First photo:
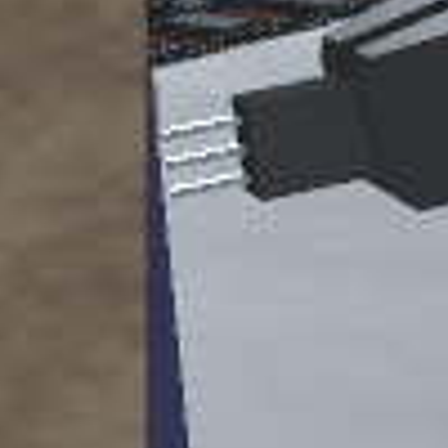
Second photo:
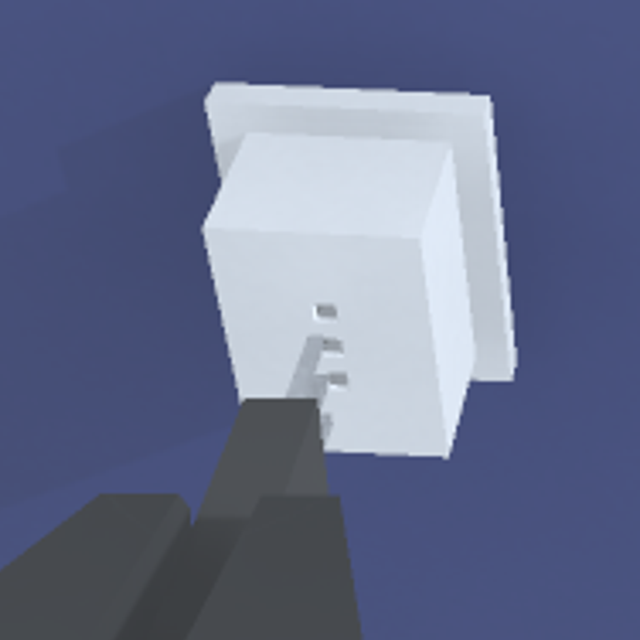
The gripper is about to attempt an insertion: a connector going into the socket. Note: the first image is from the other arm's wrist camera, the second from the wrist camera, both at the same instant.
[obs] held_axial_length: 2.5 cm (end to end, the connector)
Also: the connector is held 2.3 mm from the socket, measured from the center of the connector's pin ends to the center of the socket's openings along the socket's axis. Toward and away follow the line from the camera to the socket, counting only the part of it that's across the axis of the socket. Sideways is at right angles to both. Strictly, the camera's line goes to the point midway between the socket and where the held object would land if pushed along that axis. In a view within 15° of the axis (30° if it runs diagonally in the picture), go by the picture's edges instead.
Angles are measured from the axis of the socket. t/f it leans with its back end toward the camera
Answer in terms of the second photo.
true
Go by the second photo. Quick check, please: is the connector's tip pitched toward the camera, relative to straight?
No
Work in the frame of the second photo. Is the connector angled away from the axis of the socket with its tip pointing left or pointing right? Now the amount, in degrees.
0°
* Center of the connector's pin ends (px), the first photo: (167, 164)
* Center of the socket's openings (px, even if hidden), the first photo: (140, 164)
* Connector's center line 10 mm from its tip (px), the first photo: (276, 141)
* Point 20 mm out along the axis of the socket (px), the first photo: (367, 157)
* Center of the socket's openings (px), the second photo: (331, 347)
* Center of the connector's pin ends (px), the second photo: (320, 380)
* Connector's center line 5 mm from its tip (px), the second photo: (300, 439)
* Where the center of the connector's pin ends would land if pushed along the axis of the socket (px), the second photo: (331, 349)
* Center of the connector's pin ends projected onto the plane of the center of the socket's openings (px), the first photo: (140, 165)
